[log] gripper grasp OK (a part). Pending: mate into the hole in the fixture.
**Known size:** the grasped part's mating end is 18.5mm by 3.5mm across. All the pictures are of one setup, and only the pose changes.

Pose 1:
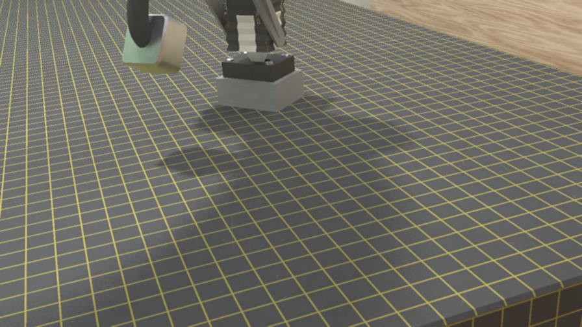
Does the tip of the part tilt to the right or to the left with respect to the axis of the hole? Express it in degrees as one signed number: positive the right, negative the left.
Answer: -2
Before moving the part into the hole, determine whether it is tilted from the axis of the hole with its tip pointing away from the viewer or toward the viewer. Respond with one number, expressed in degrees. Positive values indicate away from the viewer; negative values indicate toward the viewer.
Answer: -2
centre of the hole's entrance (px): (261, 59)
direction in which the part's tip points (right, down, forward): [0.05, 0.93, 0.36]

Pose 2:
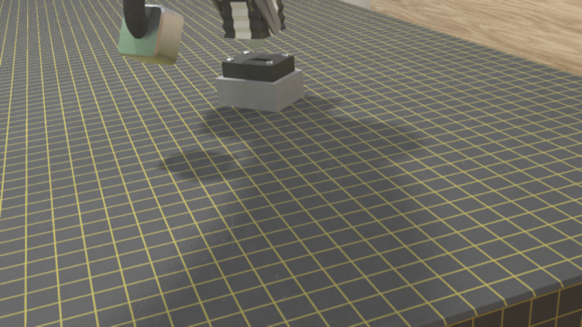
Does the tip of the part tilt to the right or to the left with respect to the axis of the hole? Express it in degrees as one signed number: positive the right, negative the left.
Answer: +2
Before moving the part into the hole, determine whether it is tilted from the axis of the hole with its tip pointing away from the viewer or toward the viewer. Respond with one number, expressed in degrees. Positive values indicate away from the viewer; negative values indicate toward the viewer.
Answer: 0
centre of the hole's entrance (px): (261, 59)
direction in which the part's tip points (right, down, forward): [0.11, 0.91, 0.40]

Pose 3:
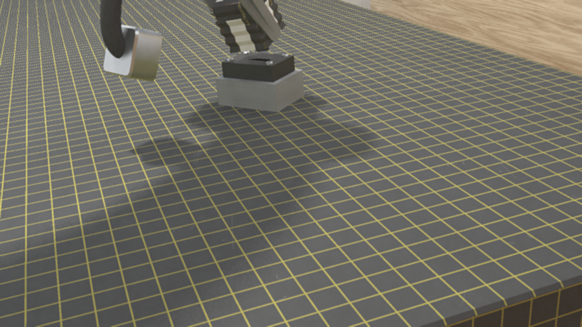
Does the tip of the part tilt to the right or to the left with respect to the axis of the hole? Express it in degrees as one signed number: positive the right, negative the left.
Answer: +19
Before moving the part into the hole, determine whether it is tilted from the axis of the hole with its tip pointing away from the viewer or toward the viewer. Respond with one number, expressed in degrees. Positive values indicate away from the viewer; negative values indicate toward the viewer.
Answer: +11
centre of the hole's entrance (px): (261, 59)
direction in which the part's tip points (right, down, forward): [0.37, 0.75, 0.55]

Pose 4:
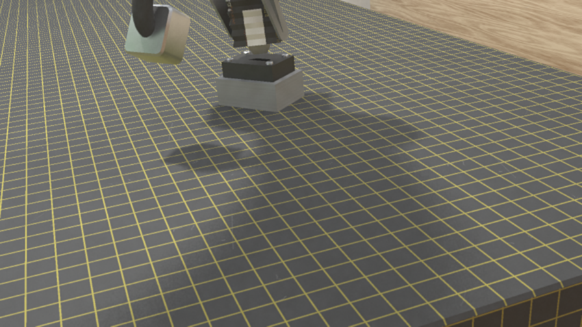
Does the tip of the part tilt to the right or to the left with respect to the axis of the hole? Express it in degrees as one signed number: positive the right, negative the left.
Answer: +3
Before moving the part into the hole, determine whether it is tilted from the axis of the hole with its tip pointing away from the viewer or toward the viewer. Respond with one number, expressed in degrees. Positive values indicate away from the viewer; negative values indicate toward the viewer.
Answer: +1
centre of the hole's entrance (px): (261, 59)
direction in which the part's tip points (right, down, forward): [0.12, 0.90, 0.41]

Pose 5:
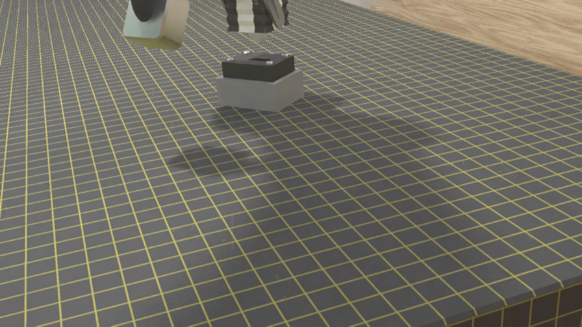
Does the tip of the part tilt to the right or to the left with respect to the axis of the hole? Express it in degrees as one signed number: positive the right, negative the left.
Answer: 0
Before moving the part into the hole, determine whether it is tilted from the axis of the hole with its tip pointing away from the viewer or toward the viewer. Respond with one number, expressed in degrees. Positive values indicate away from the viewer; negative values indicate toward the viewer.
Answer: 0
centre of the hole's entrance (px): (261, 59)
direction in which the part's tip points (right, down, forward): [0.07, 0.91, 0.40]

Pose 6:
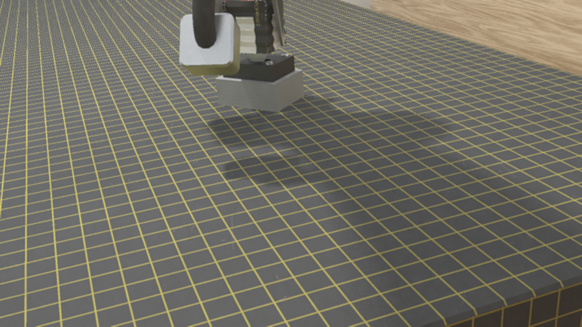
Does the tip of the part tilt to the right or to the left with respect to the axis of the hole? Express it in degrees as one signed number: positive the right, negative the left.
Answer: 0
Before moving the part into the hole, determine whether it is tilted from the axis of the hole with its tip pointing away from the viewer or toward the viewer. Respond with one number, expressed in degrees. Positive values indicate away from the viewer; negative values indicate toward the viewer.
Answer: +1
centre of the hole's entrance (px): (261, 59)
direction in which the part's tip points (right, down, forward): [0.06, 0.91, 0.41]

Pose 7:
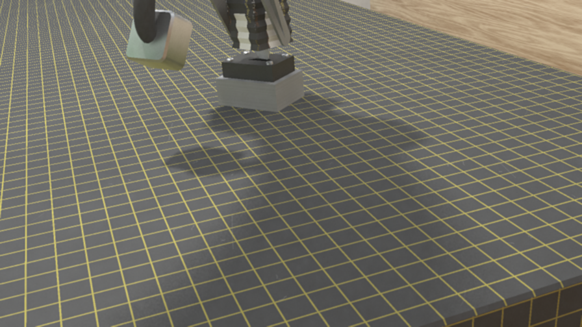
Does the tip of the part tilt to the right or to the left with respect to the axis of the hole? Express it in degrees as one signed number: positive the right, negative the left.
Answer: +3
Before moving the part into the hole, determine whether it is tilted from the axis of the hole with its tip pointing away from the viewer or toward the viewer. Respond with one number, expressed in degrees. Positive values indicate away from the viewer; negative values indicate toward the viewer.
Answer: -2
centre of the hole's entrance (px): (261, 59)
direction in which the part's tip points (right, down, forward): [0.13, 0.92, 0.36]

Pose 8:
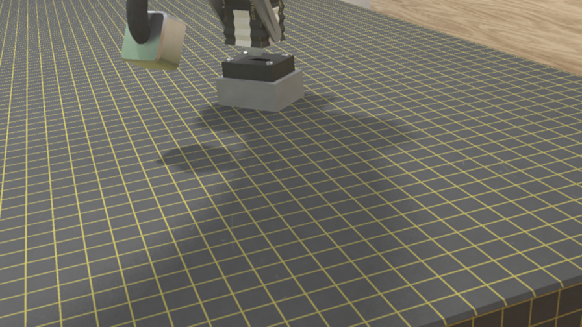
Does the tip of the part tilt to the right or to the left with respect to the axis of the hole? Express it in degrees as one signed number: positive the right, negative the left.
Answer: -2
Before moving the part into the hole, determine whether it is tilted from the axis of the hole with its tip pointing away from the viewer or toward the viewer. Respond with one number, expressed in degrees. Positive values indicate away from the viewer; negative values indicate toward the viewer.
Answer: 0
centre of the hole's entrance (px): (261, 59)
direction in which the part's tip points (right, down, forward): [0.03, 0.92, 0.39]
